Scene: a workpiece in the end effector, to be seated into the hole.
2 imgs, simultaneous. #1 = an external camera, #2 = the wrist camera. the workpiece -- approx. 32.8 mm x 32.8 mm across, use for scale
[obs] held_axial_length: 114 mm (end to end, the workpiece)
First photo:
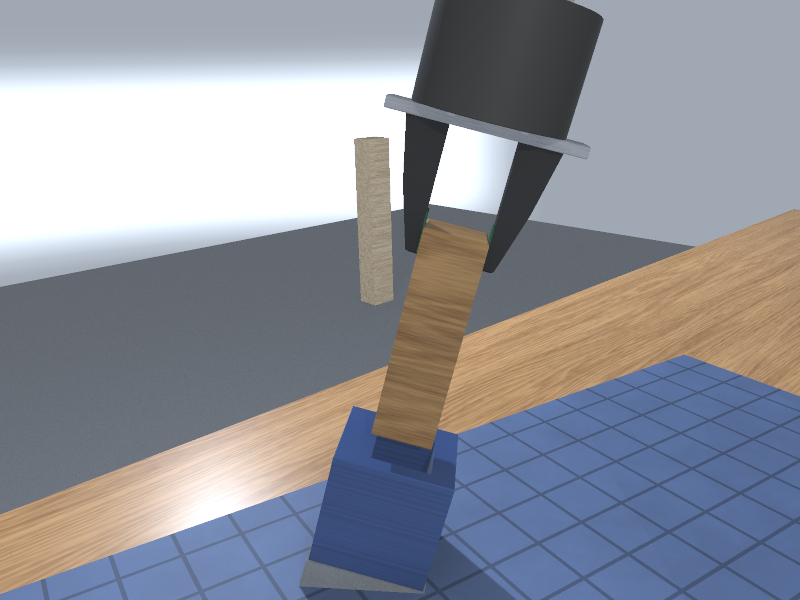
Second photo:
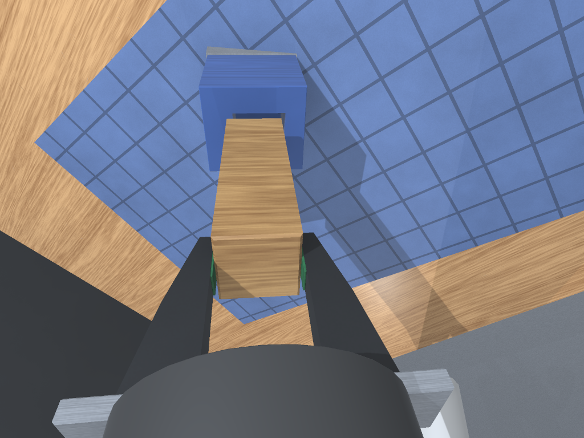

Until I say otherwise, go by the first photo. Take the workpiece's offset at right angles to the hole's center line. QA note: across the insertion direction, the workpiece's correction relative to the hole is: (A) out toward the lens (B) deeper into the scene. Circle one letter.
A

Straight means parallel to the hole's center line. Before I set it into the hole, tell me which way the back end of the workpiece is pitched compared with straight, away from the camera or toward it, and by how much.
Away from the camera by 3°

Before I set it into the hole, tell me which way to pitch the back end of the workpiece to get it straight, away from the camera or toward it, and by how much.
Toward the camera by 3°

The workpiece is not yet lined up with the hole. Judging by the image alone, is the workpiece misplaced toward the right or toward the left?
Toward the left

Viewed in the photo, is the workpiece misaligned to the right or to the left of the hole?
Left
